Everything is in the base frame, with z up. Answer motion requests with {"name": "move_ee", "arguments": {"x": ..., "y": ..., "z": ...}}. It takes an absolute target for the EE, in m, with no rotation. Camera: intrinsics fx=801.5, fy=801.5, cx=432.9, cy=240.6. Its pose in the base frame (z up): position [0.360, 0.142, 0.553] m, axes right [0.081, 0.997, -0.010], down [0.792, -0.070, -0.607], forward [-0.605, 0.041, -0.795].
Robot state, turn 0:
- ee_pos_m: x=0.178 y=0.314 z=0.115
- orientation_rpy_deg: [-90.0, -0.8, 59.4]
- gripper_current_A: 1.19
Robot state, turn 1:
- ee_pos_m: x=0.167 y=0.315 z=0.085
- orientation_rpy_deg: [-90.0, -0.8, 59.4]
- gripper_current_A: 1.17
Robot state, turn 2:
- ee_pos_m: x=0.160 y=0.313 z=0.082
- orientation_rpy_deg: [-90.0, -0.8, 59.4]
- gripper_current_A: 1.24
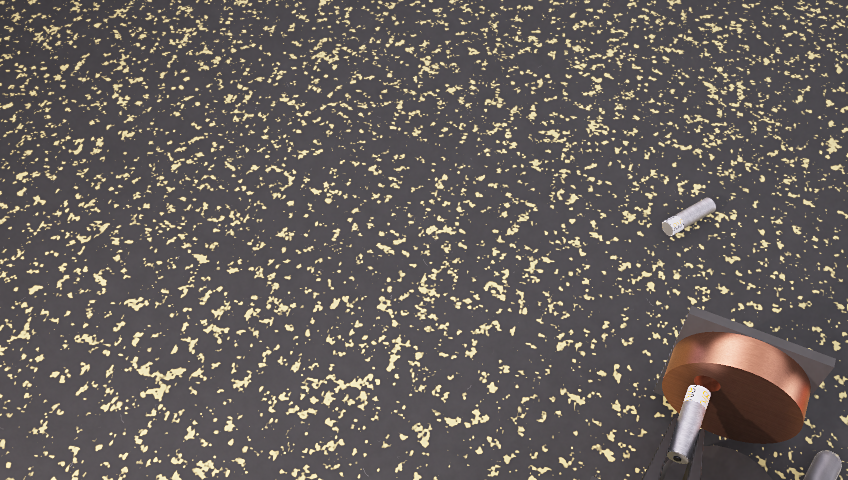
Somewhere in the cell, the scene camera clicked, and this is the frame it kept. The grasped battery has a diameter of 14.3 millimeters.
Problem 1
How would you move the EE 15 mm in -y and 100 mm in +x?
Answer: {"name": "move_ee", "arguments": {"x": 0.260, "y": 0.298, "z": 0.082}}
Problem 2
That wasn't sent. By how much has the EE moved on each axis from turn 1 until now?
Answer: x=-0.007 y=-0.002 z=-0.003
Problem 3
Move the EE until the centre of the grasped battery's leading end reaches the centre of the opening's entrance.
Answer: {"name": "move_ee", "arguments": {"x": 0.154, "y": 0.320, "z": 0.080}}
